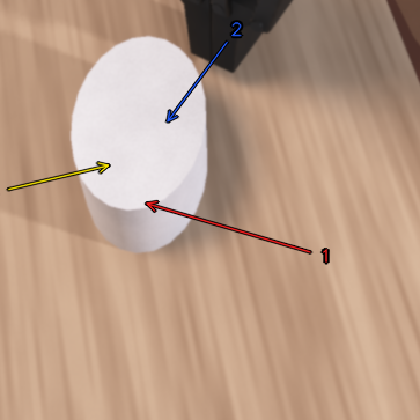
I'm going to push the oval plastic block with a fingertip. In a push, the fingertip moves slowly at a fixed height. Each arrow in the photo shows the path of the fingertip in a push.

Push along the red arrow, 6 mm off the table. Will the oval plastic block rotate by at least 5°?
Yes

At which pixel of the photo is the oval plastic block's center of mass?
(142, 143)

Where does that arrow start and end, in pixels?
From (310, 252) to (147, 203)
